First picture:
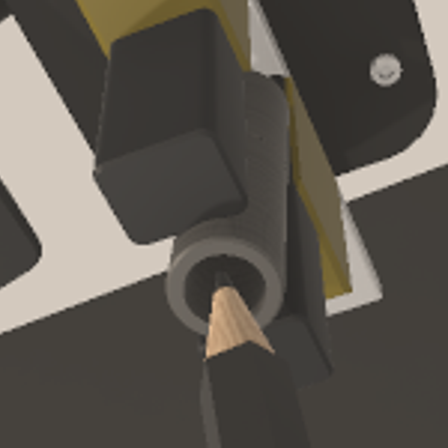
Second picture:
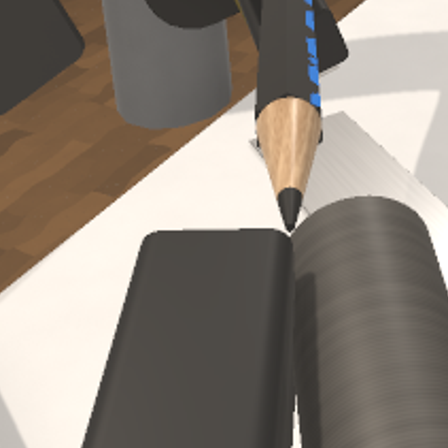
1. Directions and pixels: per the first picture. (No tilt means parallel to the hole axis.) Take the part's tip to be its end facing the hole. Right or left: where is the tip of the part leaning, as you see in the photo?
left

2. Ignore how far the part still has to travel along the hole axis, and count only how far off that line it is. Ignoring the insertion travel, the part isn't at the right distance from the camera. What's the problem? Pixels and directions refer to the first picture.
It's too close to the camera.

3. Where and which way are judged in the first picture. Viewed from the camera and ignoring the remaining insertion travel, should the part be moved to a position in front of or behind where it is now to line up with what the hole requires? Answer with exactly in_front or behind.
behind

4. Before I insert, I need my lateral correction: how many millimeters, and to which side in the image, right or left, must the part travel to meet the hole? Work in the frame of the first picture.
0.6 mm, right

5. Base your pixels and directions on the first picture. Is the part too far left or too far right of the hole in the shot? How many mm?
Left, 0.6 mm
